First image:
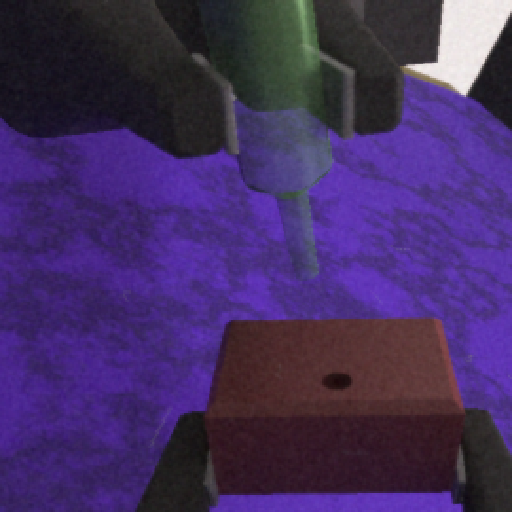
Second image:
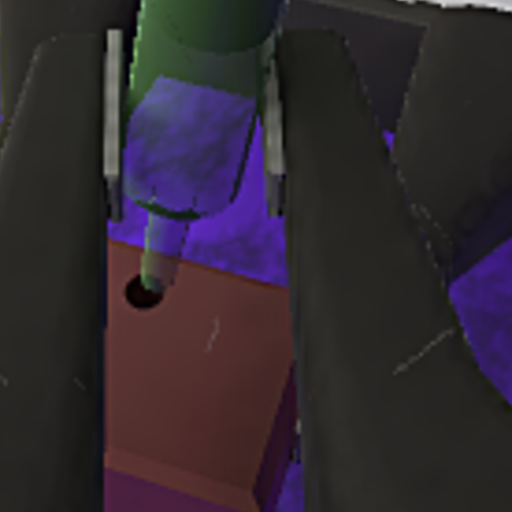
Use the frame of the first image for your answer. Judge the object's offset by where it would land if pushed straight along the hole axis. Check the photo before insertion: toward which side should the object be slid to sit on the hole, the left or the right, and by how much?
The right, 4.3 mm
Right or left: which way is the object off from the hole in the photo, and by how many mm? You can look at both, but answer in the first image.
Left, 4.3 mm
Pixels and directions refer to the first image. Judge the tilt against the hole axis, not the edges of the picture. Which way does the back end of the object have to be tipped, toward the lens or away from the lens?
Away from the lens
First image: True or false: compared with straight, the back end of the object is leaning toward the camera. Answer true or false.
true
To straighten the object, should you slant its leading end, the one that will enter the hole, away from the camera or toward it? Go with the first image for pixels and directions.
toward
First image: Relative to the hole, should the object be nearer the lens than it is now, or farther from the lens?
Nearer
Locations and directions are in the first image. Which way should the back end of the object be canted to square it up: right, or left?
It should be canted right.
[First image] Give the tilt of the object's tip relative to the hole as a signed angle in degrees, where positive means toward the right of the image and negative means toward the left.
+7°
